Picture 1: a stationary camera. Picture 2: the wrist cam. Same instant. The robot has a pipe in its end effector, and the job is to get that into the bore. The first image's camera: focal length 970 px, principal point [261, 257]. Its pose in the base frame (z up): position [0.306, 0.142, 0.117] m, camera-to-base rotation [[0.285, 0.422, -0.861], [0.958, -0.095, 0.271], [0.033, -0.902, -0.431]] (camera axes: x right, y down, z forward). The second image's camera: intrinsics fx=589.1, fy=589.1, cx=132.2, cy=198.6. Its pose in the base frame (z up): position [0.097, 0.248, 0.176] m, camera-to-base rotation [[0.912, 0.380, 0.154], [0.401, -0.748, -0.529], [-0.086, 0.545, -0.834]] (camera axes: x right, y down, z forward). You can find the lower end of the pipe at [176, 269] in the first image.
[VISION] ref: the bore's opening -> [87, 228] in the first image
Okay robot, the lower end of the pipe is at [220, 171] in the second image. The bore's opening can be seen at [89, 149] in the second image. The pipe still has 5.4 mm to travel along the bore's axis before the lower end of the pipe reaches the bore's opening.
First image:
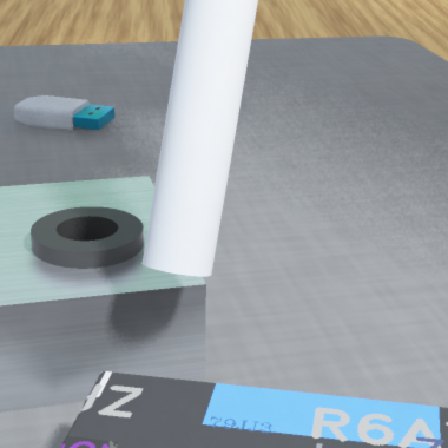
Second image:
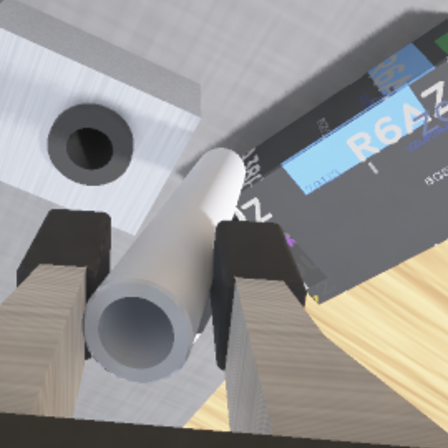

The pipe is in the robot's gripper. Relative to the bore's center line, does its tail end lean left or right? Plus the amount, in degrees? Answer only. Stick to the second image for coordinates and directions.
11° left
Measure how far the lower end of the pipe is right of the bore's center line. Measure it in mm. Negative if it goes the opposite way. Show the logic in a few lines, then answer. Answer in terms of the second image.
Tip at [220, 171], bore at [89, 149]
Gap along the axis ≈ 5.4 mm
Pushed straight in, it lands at [219, 162]
Its miss has a component of 130.9 px right
Scale that way ≈ 3.51 px/mm
Offset = 130.9 / 3.51 = 37.3 mm
Final answer: 37.3
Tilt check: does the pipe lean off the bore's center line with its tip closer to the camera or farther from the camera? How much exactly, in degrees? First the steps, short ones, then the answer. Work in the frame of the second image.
Tip at [220, 171]
50 mm back along its center line: [195, 219]
If it were straight, that would be at [230, 295]
The difference has a component of 60.5 px closer to the camera
At about 3.93 px/mm, that's 60.5 / 3.93 = 15.4 mm
Its tail end leans asin(15.4 / 50) = 18° that way, so its tip points farther from the camera
Final answer: 18° farther
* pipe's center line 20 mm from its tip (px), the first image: [194, 165]
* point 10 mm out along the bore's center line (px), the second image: [84, 166]
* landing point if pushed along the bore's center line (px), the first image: [176, 294]
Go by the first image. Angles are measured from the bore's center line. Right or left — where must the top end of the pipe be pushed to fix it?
It must be pushed to the left.
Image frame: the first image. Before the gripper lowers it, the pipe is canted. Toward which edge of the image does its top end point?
Right
